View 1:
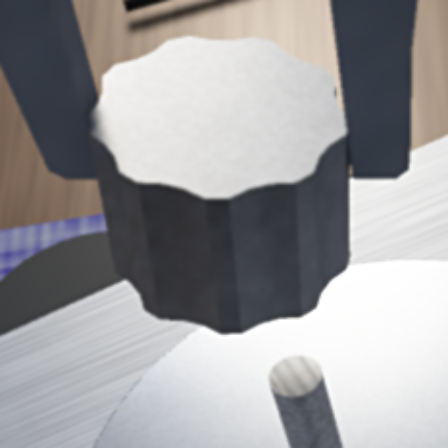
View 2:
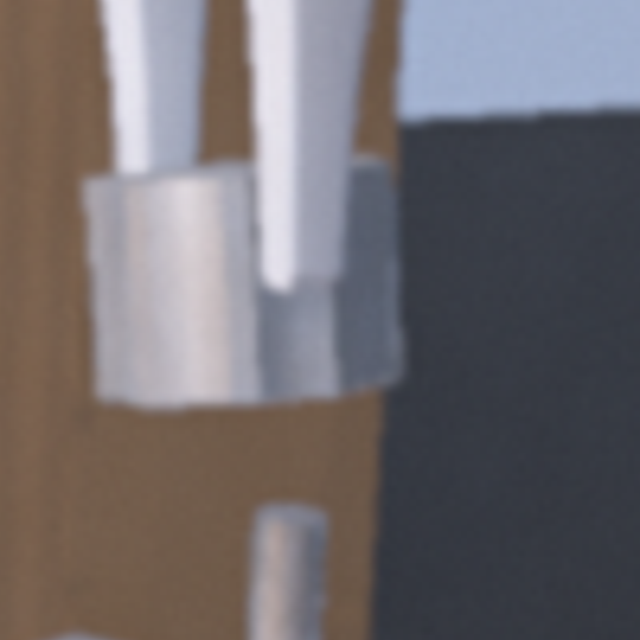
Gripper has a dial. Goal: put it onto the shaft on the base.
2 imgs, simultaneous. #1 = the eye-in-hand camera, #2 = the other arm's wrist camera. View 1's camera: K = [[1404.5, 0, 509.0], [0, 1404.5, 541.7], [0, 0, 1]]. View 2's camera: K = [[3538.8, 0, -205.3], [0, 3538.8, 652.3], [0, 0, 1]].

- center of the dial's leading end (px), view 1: (233, 252)
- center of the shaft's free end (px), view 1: (295, 375)
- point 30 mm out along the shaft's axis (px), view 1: (230, 156)
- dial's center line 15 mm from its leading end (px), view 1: (221, 132)
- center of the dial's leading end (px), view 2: (249, 387)
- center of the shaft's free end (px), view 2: (290, 515)
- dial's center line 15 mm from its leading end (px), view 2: (239, 199)
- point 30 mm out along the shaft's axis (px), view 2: (310, 153)
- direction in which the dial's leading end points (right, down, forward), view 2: [0.07, 0.98, 0.17]
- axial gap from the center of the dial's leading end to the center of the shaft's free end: 12.2 mm
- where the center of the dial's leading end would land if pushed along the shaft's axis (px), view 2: (241, 534)
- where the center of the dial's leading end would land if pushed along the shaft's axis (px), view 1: (258, 333)
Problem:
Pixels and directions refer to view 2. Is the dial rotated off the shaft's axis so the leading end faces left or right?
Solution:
right
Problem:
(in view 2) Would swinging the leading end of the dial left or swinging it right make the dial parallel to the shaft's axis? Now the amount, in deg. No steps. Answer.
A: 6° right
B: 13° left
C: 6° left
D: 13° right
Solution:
C
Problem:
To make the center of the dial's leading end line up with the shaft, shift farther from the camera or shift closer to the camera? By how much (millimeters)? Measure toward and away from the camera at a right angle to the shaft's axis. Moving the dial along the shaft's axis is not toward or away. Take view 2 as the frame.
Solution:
farther, 6.7 mm
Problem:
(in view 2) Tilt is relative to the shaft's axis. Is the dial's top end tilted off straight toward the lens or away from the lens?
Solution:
Away from the lens, 7 degrees.
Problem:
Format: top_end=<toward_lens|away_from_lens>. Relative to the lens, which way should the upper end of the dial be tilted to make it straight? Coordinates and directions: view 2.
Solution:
top_end=toward_lens
